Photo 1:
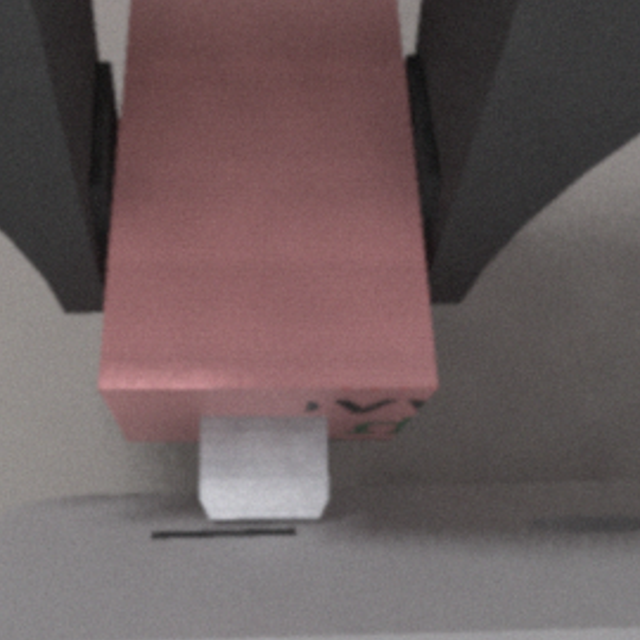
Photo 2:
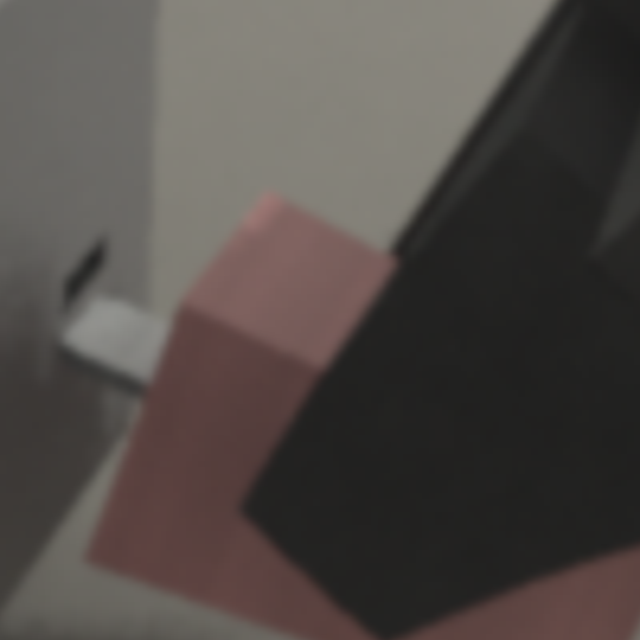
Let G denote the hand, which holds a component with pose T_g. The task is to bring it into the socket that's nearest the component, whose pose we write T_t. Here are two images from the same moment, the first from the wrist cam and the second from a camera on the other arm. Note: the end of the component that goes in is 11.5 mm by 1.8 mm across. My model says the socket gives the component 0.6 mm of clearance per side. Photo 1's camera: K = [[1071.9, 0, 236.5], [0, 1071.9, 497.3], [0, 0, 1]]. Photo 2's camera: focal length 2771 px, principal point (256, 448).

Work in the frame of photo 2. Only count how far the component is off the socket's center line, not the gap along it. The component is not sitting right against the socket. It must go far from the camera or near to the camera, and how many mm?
Far from the camera, by 2 mm.
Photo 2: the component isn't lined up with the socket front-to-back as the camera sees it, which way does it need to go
back, away from the camera
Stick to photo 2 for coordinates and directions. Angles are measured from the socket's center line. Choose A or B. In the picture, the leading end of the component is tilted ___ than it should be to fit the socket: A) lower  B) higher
B
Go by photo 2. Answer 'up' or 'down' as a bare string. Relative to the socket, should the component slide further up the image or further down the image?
up
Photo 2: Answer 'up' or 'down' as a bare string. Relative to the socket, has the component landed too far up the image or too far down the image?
down
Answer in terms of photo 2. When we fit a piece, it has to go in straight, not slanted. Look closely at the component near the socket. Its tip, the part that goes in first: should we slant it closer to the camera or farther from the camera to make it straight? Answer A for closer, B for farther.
B
